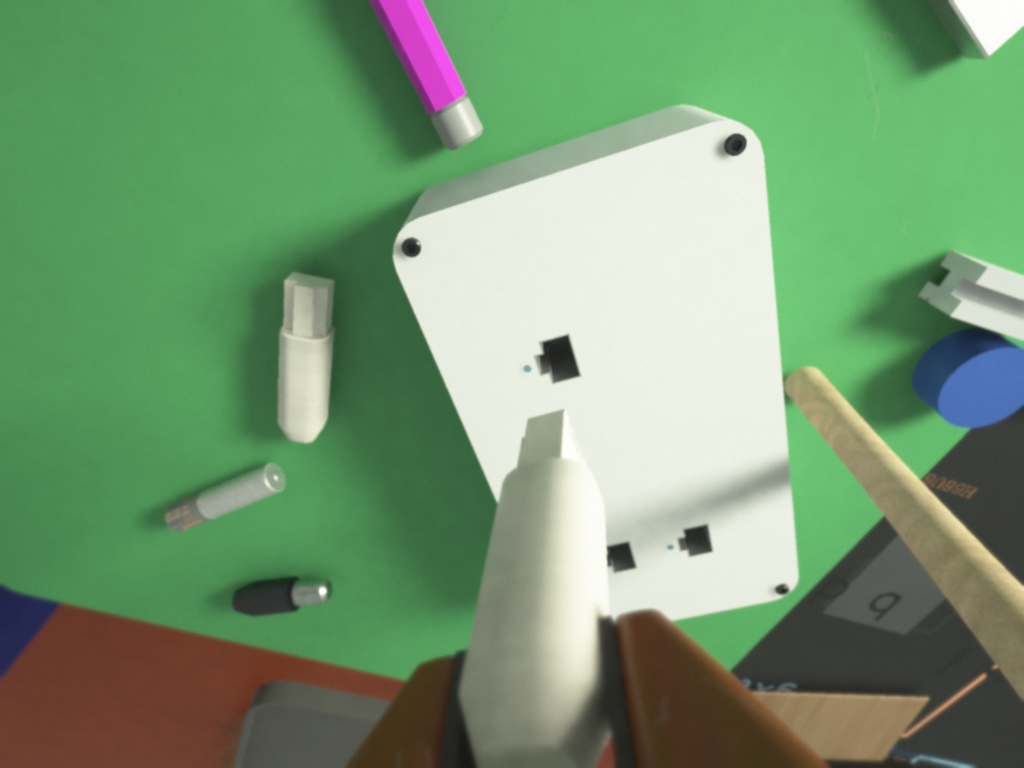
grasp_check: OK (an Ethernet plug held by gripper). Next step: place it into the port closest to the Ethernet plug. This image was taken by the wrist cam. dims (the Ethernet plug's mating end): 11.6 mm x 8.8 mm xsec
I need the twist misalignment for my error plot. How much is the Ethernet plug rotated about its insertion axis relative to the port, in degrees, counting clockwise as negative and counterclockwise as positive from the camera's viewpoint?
3°

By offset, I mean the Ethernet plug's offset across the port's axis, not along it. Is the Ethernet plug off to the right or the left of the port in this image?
The left

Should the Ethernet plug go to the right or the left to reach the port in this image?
The right

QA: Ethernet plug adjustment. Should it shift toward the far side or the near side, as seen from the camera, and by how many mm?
Far side, 9.9 mm

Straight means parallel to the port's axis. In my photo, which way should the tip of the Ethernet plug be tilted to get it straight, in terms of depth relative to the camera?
Toward the camera

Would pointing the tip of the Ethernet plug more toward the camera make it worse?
No

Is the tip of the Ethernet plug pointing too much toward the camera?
No

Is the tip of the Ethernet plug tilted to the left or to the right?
The tip is tilted to the right.
